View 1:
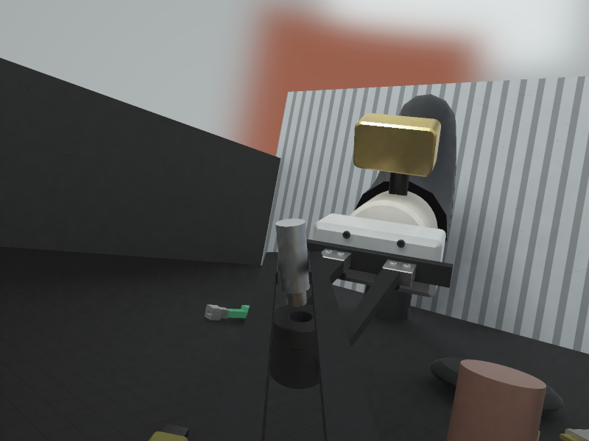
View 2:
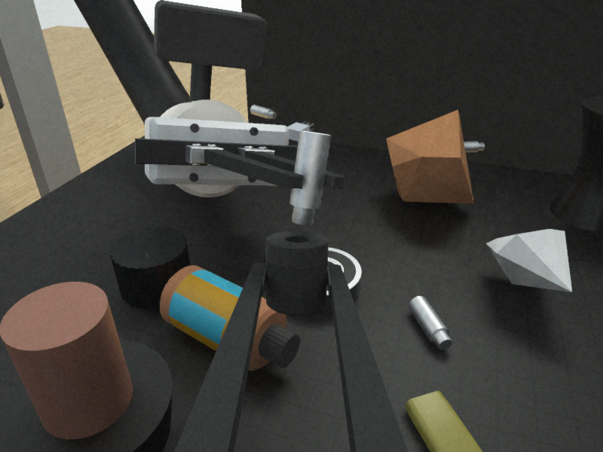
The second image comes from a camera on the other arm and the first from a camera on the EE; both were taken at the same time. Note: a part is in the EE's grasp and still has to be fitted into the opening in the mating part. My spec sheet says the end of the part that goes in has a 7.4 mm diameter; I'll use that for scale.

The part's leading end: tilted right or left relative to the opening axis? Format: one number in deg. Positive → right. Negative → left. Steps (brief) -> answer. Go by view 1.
Leading end at (296, 303)
30 mm back along its center line: (290, 224)
If it were straight, that would be at (300, 224)
The difference has a component of 10.5 px left
At about 2.86 px/mm, that's 10.5 / 2.86 = 3.7 mm
Its back end leans asin(3.7 / 30) = 7° that way, so its leading end points right
Answer: 7
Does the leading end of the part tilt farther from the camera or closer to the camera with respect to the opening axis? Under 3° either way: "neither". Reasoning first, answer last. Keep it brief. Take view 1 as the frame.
If it were straight, the part would be seen about 64° from end-on
It's seen about 65° from end-on
Its back end leans 65 - 64 = 1° farther from the camera, so its leading end points closer to the camera
Answer: neither
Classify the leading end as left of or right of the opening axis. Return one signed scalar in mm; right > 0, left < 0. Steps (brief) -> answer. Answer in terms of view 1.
Leading end at (296, 303), opening at (300, 316)
Gap along the axis ≈ 5.5 mm
Pushed straight in, it lands at (296, 316)
Its miss has a component of 4.6 px left
Scale that way ≈ 2.7 px/mm
Offset = 4.6 / 2.7 = 1.7 mm
Answer: -1.7
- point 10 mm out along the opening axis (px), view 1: (302, 291)
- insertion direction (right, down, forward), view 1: [-0.05, 0.96, 0.27]
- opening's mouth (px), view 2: (297, 238)
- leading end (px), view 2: (302, 222)
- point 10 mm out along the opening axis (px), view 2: (298, 210)
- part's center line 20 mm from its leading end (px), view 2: (310, 165)
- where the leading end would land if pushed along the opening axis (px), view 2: (301, 238)
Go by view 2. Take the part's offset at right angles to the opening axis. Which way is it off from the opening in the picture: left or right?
Right
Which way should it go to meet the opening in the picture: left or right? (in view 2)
Left
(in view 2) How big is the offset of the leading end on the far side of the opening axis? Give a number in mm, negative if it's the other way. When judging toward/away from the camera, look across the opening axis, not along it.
1.0
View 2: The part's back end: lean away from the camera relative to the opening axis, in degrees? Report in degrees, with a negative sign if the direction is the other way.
1
